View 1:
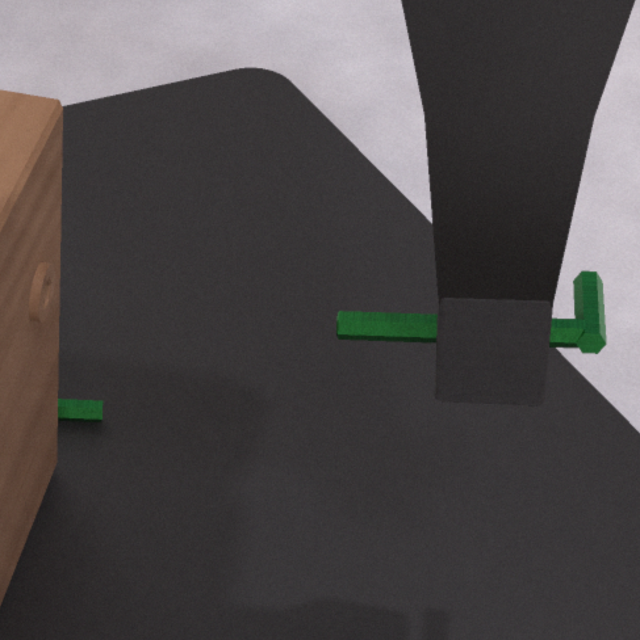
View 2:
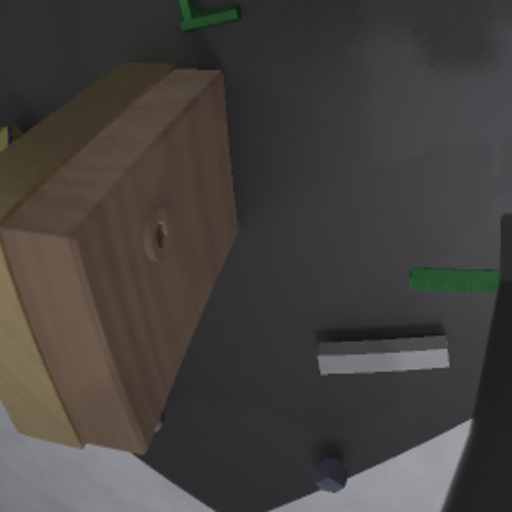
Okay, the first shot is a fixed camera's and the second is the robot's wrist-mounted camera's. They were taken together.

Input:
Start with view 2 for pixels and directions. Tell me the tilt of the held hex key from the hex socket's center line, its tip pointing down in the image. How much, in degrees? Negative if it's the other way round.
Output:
-2

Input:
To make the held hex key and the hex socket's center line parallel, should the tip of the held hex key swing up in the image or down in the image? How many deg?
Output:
2° down
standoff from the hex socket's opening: 50 mm
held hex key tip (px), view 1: [337, 325]
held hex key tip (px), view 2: [411, 278]
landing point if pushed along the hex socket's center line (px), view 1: [43, 271]
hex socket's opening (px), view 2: [161, 235]

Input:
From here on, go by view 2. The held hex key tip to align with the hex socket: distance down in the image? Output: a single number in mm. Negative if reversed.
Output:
-6

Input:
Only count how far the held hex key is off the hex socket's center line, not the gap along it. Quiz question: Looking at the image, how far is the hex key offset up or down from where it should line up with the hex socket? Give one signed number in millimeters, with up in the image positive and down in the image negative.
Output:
-6 mm

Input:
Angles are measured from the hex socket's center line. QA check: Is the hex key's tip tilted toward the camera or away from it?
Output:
The tip is tilted 9° away from the camera.
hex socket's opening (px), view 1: [46, 293]
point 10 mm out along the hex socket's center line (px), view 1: [103, 303]
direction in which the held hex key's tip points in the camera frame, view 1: [-0.98, -0.04, 0.19]

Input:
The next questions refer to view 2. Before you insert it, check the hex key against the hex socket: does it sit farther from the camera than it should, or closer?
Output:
Closer

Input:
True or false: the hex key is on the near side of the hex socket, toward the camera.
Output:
True
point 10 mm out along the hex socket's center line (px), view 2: [207, 239]
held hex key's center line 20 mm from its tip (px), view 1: [462, 329]
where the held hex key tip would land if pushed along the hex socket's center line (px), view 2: [152, 263]
